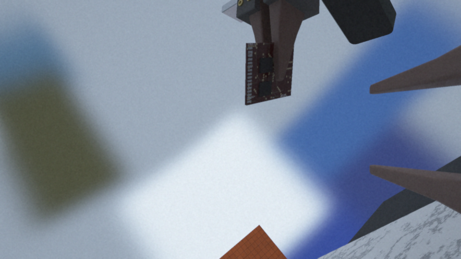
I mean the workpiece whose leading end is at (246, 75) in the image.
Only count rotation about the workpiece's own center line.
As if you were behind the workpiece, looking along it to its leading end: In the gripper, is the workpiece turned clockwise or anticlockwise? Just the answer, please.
anticlockwise
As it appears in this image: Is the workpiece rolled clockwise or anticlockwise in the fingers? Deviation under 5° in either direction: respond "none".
clockwise
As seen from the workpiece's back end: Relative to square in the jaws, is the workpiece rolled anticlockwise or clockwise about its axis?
anticlockwise
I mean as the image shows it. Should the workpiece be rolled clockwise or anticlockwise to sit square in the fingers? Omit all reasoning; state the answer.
anticlockwise
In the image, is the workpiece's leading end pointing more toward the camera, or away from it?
toward
